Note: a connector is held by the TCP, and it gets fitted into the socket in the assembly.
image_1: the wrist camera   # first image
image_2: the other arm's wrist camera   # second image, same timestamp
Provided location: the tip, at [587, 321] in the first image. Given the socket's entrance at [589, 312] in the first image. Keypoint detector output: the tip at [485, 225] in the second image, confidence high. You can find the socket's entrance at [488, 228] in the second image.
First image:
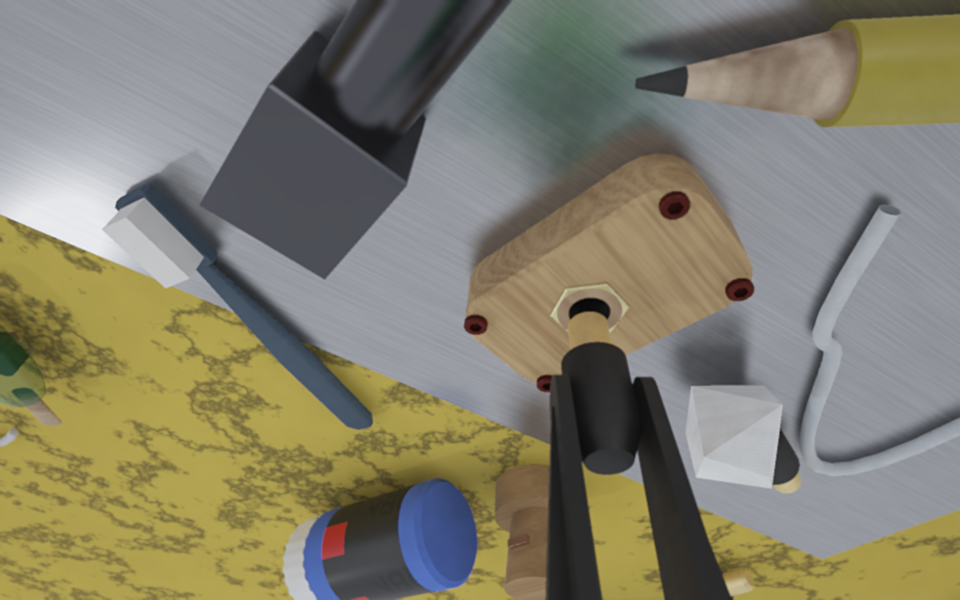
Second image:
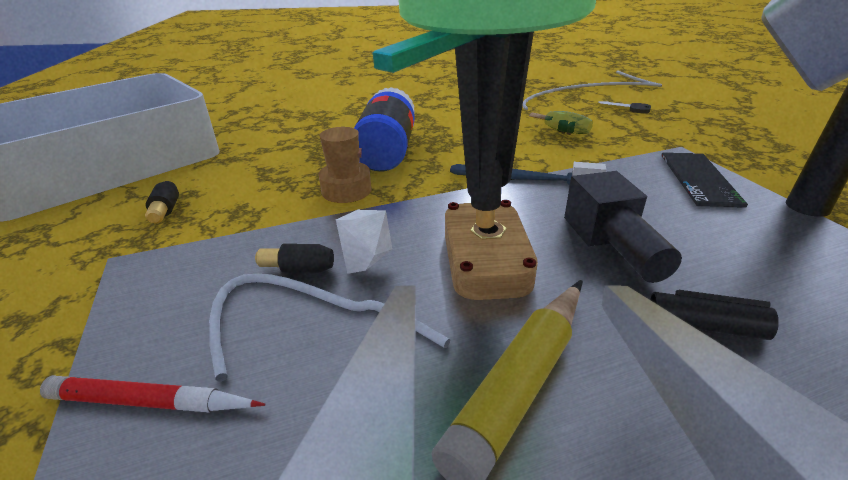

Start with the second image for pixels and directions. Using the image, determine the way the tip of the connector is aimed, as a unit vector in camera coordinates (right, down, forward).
[0.05, 0.80, 0.59]
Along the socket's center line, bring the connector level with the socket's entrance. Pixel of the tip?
[485, 226]
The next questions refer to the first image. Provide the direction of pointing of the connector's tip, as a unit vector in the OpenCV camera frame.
[0.03, -0.69, 0.72]
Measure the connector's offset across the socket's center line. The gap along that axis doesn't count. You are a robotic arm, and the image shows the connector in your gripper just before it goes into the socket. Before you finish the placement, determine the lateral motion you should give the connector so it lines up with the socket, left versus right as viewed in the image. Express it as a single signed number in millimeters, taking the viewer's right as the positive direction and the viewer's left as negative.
+0.8 mm
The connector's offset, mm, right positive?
-0.8 mm
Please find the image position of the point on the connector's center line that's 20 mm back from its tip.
[596, 383]
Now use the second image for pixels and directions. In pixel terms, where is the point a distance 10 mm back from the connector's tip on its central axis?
[485, 209]
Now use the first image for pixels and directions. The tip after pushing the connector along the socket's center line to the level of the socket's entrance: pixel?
[586, 319]
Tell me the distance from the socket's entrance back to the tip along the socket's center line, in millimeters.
0.9
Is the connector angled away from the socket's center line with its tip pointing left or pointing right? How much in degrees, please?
2° left
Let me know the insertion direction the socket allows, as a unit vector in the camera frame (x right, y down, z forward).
[0.07, -0.68, 0.73]
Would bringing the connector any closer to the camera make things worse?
No
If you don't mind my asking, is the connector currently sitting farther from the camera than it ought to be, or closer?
farther
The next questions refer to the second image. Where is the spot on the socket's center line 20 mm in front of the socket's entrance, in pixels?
[490, 195]
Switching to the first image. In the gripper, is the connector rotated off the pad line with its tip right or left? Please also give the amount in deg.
0°
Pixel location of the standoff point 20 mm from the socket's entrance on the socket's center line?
[596, 373]
